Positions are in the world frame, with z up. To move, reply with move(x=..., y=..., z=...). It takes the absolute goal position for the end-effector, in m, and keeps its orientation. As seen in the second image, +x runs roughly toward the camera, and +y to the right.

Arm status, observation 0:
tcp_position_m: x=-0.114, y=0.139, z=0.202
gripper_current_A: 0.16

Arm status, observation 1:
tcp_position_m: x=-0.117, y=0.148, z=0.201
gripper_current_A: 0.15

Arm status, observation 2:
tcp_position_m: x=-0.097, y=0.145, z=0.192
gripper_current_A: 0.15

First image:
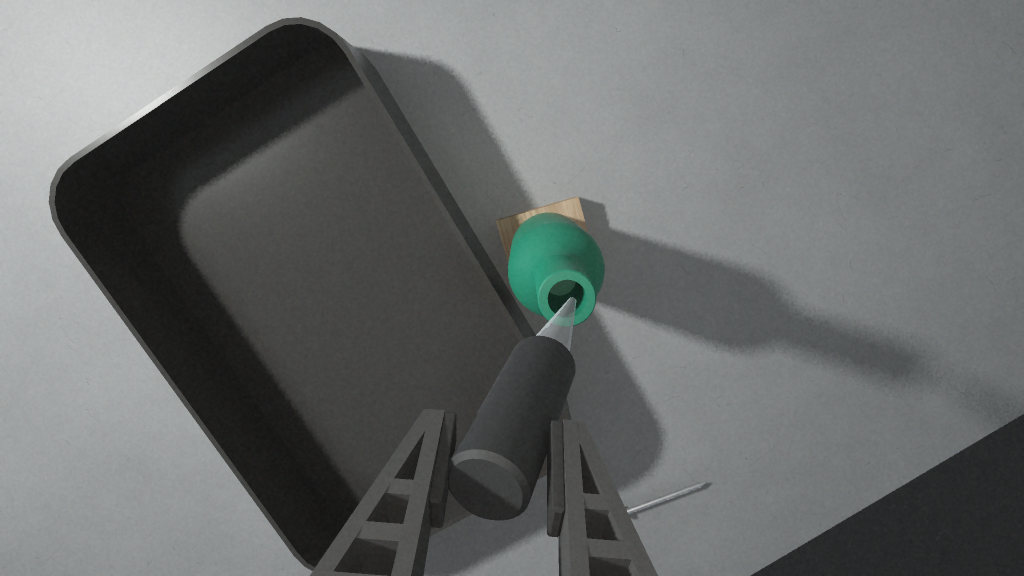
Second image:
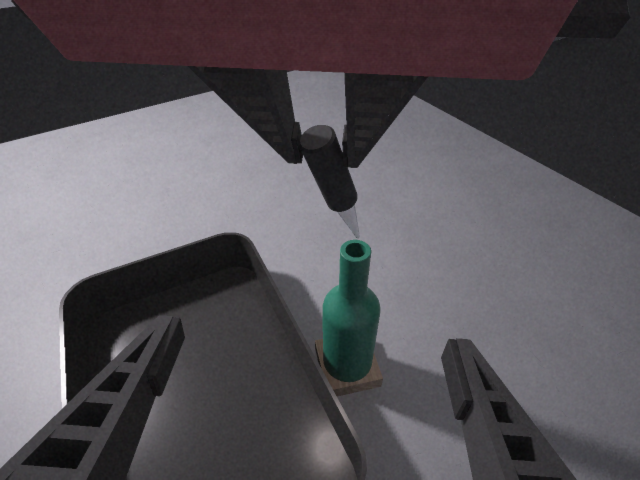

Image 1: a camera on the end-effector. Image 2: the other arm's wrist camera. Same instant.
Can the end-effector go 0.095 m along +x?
move(x=-0.002, y=0.145, z=0.192)
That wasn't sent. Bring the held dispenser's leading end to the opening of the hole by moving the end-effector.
move(x=-0.096, y=0.144, z=0.183)
